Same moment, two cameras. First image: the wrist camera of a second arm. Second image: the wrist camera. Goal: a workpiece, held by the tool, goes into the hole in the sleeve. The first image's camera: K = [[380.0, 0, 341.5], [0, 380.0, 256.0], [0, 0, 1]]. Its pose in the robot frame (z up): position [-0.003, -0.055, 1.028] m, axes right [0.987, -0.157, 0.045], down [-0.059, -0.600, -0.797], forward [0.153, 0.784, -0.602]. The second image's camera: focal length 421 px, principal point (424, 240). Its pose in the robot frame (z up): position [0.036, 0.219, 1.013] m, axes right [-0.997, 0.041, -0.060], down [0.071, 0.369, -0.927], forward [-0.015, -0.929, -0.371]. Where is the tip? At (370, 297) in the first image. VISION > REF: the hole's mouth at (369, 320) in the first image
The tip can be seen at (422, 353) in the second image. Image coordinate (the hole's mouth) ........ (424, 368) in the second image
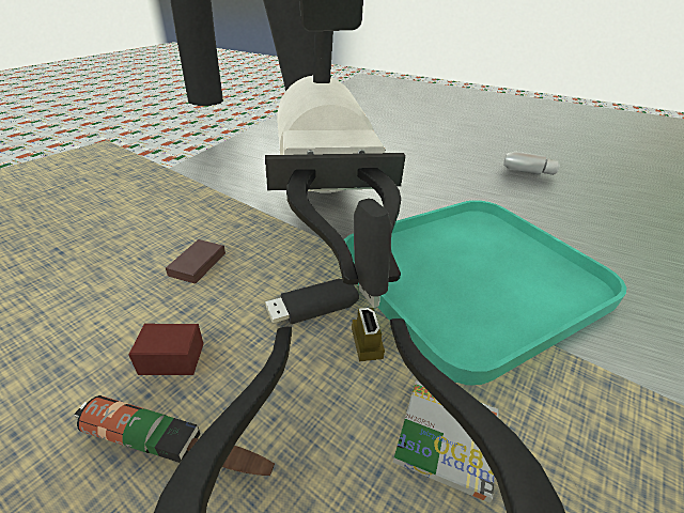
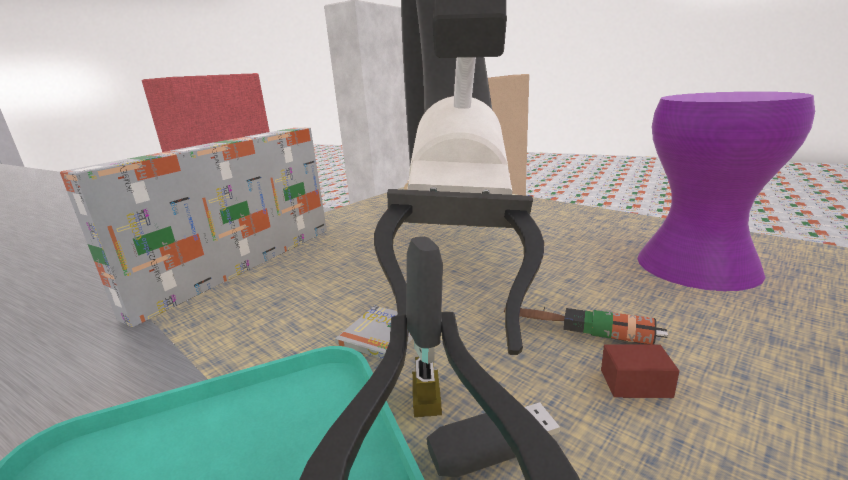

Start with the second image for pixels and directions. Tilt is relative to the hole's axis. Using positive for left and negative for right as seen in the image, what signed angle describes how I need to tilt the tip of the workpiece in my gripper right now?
-4°

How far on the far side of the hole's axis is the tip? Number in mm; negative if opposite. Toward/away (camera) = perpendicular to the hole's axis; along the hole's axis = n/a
-4

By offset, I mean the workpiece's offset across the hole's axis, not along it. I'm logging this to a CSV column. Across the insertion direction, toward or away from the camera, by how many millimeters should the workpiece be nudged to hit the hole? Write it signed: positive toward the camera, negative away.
-4

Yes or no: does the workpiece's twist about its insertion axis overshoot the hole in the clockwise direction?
No

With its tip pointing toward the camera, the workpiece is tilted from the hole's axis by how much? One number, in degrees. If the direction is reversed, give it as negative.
0
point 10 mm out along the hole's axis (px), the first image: (371, 305)
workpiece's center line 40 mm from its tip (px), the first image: (372, 227)
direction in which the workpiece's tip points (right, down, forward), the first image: [0.03, 0.79, 0.62]
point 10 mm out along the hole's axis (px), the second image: (423, 349)
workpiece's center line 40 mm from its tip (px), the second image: (424, 266)
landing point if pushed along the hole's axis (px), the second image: (424, 375)
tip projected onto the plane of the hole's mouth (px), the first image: (368, 313)

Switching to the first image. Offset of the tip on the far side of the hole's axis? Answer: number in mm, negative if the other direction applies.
4
